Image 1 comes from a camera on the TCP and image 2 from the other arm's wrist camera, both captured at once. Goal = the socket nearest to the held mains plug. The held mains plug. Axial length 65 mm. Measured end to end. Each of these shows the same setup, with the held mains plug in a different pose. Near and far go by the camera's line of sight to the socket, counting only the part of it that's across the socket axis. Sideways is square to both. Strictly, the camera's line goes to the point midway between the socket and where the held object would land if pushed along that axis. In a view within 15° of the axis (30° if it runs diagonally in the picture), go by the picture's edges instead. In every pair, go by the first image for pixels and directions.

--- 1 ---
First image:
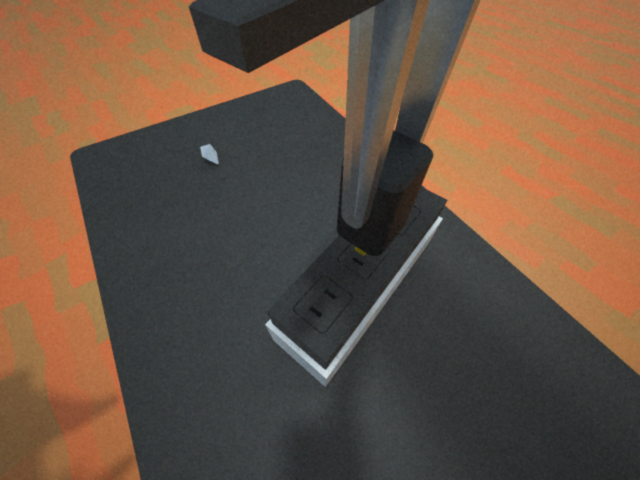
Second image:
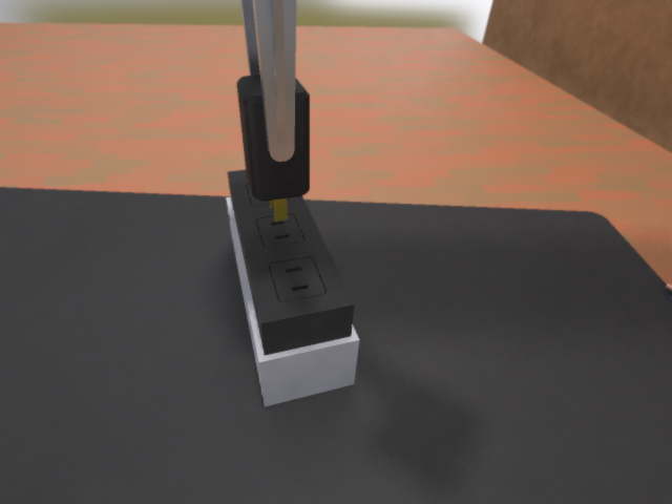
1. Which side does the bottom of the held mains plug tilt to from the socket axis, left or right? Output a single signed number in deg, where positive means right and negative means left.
0

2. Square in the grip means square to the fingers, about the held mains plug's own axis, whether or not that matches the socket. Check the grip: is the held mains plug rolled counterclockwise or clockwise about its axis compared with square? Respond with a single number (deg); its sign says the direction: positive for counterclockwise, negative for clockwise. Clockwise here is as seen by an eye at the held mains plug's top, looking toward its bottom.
0

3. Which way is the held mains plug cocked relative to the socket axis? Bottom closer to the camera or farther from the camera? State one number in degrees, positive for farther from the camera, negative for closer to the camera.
0

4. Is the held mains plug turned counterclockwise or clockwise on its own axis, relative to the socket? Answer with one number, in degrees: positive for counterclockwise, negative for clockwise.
0

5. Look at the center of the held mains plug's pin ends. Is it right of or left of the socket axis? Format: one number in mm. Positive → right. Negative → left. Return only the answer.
0.0
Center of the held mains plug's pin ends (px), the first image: (366, 245)

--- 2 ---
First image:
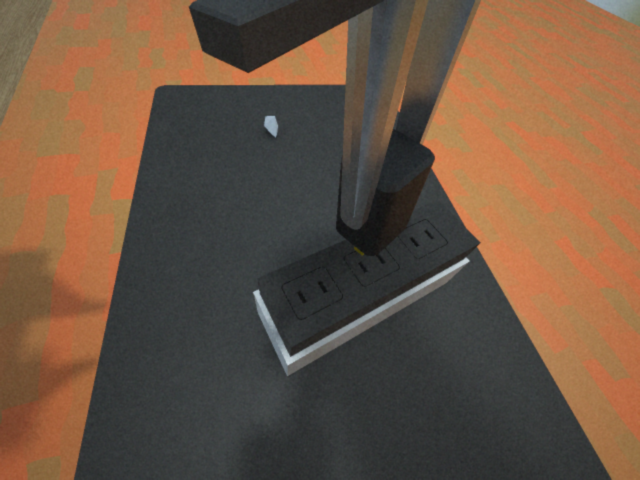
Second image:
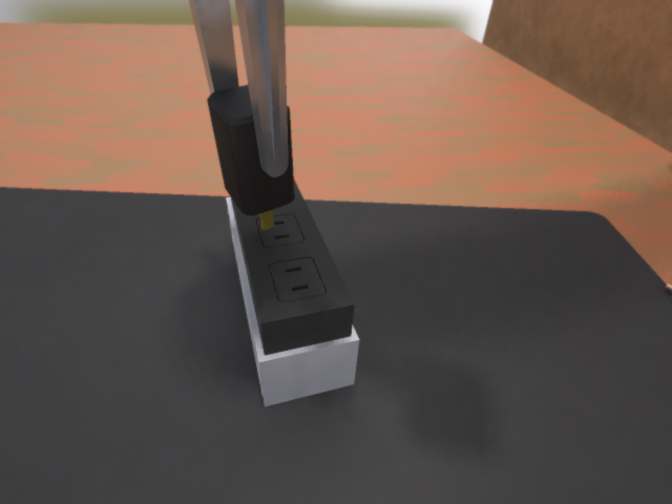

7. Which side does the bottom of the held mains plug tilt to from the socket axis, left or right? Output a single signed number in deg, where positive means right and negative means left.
5

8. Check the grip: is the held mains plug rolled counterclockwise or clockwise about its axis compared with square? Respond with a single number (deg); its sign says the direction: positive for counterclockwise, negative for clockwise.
-7

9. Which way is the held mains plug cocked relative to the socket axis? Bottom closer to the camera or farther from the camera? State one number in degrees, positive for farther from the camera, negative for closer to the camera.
3

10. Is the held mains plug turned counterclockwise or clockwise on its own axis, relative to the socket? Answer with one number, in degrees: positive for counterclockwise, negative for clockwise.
14

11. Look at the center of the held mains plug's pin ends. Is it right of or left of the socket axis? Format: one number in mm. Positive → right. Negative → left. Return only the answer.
-7.0
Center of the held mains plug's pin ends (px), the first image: (366, 245)
